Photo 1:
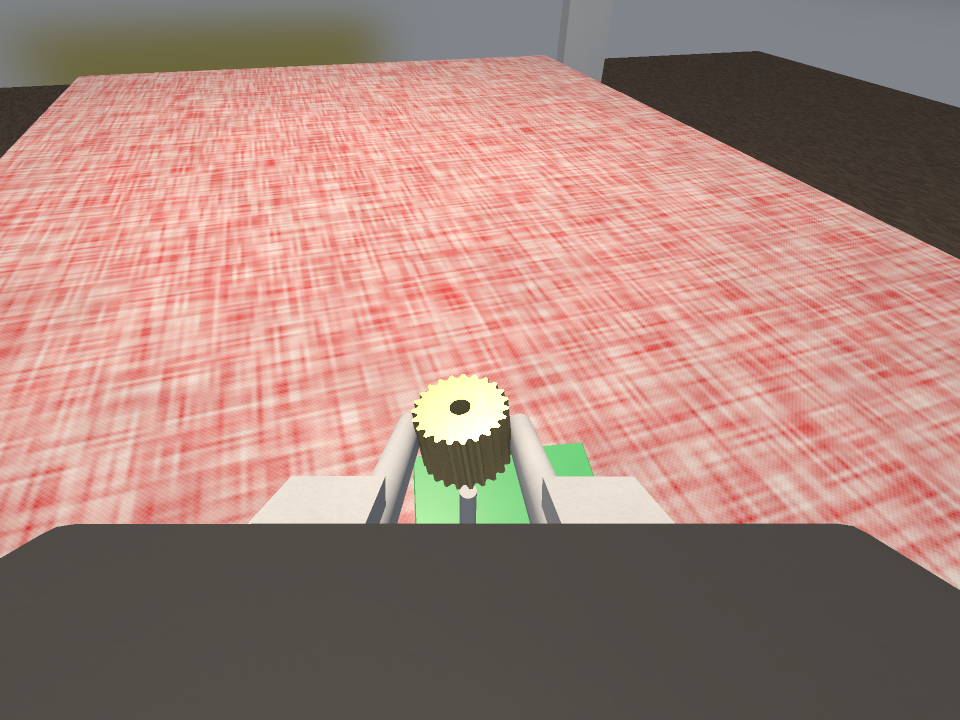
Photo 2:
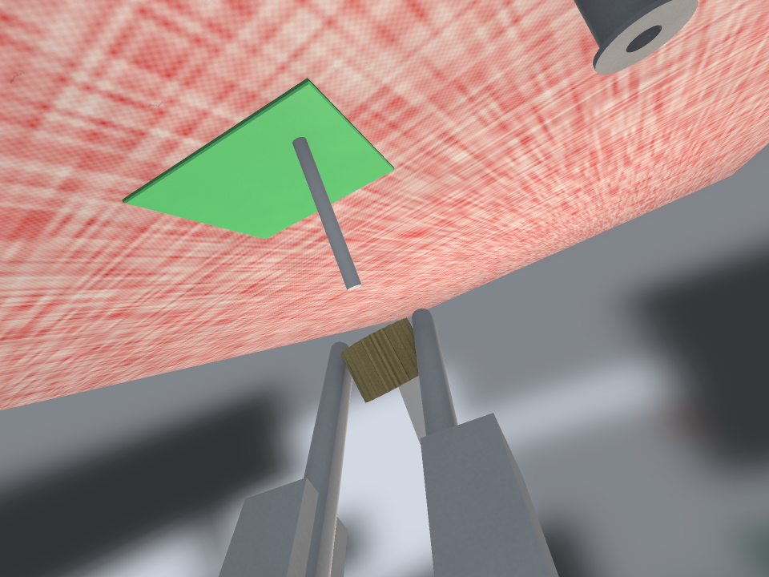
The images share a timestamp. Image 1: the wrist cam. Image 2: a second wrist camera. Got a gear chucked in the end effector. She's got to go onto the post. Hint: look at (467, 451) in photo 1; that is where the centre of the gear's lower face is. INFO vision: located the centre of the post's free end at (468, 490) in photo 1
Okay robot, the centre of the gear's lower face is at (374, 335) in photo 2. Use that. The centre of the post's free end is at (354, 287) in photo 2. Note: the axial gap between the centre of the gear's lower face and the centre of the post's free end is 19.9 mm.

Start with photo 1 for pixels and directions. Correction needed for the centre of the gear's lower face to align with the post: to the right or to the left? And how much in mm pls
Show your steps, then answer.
Leading end at (467, 451), post at (468, 490)
Gap along the axis ≈ 19.9 mm
Pushed straight on, it lands at (467, 489)
Its miss has a component of 1.1 px to the left
Scale that way ≈ 2.95 px/mm
Offset = 1.1 / 2.95 = 0.4 mm
Answer: right, 0.4 mm
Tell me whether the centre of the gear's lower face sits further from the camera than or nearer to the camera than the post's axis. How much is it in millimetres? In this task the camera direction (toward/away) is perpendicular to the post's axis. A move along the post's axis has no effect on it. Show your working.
Photo 1: leading end at (467, 451), post at (468, 490)
Photo 2: leading end at (374, 335), post at (354, 287)
Let g be the gap along the axis, d the offset away from photo 1's camera, and s the offset to the right in photo 1
s ≈ -0.4 mm
In photo 1 it looks 12.0 mm out along the axis: 0.57 g + 0.82 d = 12.0
In photo 2 it looks 19.6 mm out along the axis: 0.98 g + 0.18 d + 0.05 s = 19.6
Solving: g = 19.9 mm, d = 0.8 mm
Answer: further, 0.8 mm
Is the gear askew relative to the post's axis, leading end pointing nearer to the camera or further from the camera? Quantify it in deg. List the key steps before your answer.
If it were straight, the gear would be seen about 39° from end-on
It's seen about 40° from end-on
Its back end leans 40 - 39 = 1° further from the camera, so its leading end points nearer to the camera
Answer: nearer, 1°
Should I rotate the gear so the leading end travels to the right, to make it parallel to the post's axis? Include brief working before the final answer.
Leading end at (467, 451)
20 mm back along its center line: (459, 407)
If it were straight, that would be at (468, 407)
The difference has a component of 8.3 px to the left
At about 3.46 px/mm, that's 8.3 / 3.46 = 2.4 mm
Its back end leans asin(2.4 / 20) = 7° that way, so its leading end points to the right
Answer: no
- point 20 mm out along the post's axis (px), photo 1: (468, 453)
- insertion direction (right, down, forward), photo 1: [-0.03, 0.75, 0.66]
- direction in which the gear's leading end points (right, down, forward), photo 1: [0.09, 0.76, 0.64]
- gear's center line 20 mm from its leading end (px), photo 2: (399, 384)
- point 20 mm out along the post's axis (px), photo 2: (373, 336)
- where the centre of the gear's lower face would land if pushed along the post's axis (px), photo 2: (356, 287)
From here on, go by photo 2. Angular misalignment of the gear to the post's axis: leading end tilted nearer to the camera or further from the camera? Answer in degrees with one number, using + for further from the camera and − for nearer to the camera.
1
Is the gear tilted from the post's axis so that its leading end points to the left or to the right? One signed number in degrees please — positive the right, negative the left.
-7
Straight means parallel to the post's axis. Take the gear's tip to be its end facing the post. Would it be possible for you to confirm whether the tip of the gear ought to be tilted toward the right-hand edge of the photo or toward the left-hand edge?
It ought to be tilted toward the right-hand edge.
